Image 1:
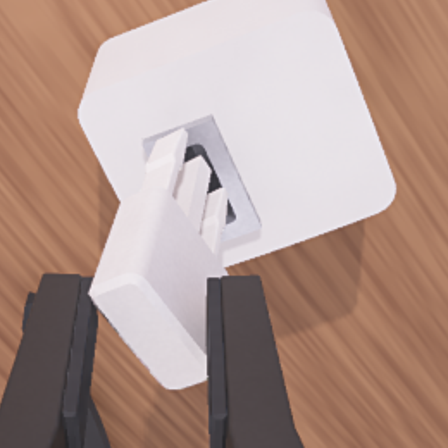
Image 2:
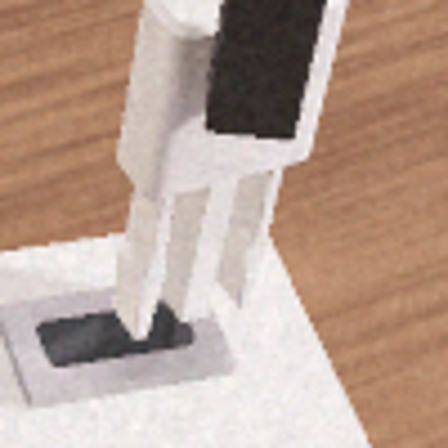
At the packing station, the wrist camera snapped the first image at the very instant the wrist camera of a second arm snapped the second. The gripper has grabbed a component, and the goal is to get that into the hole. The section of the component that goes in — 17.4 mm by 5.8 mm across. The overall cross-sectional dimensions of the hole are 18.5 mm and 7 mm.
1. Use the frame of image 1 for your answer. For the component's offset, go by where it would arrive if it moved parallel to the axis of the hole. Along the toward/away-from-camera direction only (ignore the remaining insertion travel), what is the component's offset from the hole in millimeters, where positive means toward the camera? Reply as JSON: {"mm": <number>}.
{"mm": 7}
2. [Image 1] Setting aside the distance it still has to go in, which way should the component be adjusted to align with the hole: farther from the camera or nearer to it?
Farther
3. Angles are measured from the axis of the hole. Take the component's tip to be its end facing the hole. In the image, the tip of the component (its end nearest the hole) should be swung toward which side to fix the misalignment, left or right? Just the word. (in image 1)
left
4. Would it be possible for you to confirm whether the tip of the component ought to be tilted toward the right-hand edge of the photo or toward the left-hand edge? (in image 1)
It ought to be tilted toward the left-hand edge.
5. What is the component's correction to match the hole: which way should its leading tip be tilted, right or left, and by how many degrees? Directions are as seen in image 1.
Left, 5 degrees
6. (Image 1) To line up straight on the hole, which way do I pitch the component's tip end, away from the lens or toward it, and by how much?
Away from the lens, 2°
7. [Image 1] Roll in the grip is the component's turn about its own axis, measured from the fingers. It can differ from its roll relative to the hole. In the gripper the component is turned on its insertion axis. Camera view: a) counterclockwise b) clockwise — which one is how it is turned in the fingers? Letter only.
a
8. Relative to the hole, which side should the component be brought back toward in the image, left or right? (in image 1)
Right
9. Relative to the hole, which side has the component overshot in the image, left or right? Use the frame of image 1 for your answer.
Left
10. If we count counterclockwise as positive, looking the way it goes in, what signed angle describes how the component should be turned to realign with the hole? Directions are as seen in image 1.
-9°
